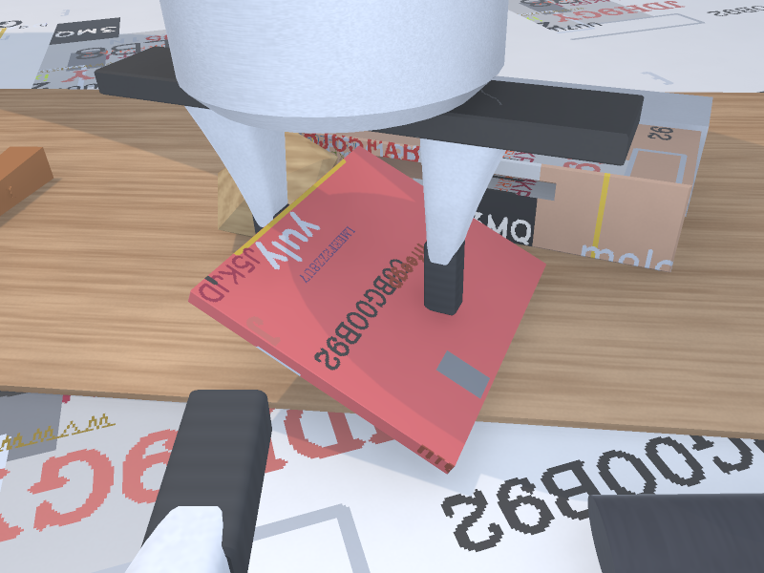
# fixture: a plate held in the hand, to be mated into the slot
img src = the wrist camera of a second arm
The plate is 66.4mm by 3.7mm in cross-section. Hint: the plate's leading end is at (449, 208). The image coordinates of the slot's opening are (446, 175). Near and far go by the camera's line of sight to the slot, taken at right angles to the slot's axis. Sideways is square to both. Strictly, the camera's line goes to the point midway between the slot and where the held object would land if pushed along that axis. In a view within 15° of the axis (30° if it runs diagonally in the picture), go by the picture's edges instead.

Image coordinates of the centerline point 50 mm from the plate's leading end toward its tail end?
(380, 299)
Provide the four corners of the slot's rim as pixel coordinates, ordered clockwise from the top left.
(348, 151), (556, 183), (554, 200), (349, 167)
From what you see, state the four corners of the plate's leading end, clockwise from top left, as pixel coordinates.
(359, 145), (546, 263), (540, 271), (355, 154)
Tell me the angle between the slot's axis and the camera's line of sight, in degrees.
32 degrees
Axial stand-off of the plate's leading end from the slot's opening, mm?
13.5 mm
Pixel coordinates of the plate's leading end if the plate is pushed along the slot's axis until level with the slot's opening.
(463, 189)
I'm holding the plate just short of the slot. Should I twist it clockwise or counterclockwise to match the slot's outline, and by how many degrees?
Counterclockwise, 26 degrees.
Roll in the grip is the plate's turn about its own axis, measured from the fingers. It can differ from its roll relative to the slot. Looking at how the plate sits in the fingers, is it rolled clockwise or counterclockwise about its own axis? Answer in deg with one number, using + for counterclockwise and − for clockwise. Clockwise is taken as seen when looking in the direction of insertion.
-26
